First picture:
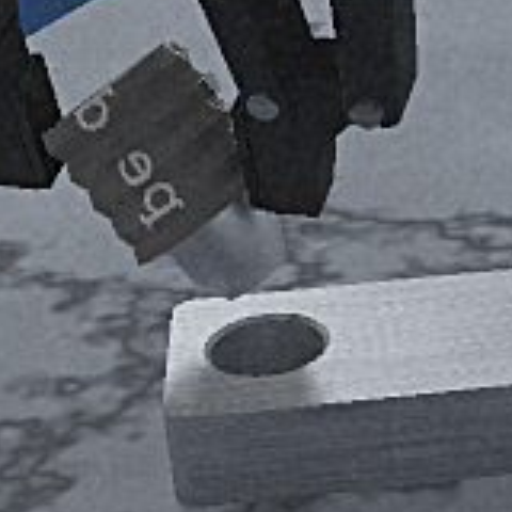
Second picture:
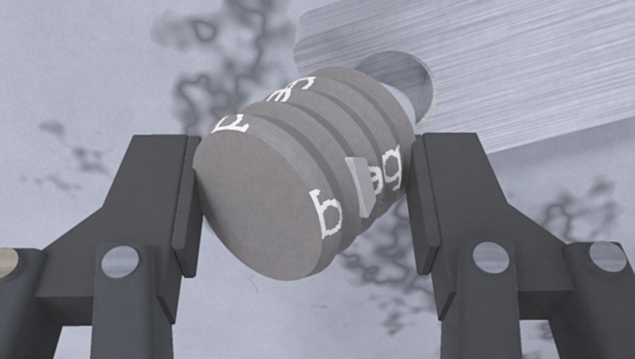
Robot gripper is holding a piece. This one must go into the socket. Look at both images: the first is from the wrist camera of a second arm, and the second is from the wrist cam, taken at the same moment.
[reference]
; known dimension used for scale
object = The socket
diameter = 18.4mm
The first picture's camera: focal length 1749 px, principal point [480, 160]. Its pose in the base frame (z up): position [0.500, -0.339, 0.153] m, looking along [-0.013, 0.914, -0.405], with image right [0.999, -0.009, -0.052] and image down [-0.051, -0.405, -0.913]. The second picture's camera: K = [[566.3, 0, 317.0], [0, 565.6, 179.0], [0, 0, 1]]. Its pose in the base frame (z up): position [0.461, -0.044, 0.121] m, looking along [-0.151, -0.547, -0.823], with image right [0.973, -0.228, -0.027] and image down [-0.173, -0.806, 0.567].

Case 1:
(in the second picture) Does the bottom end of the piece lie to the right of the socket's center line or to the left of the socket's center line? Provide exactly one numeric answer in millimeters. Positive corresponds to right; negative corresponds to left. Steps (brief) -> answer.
Leading end at [388, 113], socket at [388, 97]
Gap along the axis ≈ 10.8 mm
Pushed straight in, it lands at [384, 88]
Its miss has a component of 3.0 px left
Scale that way ≈ 4.96 px/mm
Offset = 3.0 / 4.96 = 0.6 mm
Final answer: -0.6

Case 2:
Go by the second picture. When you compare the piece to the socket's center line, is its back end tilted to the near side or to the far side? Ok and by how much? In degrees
near side, 10 degrees

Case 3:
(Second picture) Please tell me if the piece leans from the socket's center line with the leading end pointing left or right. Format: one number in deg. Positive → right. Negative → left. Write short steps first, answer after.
Leading end at [388, 113]
30 mm back along its center line: [287, 184]
If it were straight, that would be at [403, 212]
The difference has a component of 111.4 px left
At about 6.76 px/mm, that's 111.4 / 6.76 = 16.5 mm
Its back end leans asin(16.5 / 30) = 33° that way, so its leading end points right
Final answer: 33

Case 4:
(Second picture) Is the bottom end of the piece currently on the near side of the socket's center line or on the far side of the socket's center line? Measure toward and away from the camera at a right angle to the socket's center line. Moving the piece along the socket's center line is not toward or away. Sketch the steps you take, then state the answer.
The second picture: leading end at [388, 113], socket at [388, 97]
The first picture: leading end at [257, 277], socket at [267, 343]
Let g be the gap along the axis, d the offset away from the second picture's camera, and s the offset to the right in the second picture
s ≈ -0.6 mm
In the second picture it looks 3.0 mm out along the axis: 0.45 g + 0.89 d + 0.01 s = 3.0
In the first picture it looks 10.5 mm out along the axis: 0.87 g - 0.48 d - 0.08 s = 10.5
Solving: g = 10.9 mm, d = -2.1 mm
Final answer: near side
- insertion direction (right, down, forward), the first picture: [0.05, 0.91, 0.41]
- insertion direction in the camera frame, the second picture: [0.03, -0.57, 0.82]
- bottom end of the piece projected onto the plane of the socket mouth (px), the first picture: [264, 337]
